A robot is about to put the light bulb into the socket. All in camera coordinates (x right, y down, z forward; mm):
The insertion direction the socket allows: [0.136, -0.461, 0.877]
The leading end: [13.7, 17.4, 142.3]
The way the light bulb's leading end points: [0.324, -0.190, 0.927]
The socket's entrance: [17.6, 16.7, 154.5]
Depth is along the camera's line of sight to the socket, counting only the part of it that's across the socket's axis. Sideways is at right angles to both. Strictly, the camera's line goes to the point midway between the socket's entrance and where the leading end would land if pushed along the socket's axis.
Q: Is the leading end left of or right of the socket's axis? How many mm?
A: 2 mm left
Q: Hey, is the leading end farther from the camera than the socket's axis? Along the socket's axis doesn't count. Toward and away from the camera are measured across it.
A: No
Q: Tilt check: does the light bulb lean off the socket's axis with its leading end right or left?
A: Right
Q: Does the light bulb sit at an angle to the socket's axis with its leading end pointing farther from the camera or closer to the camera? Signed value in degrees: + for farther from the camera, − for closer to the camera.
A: 15
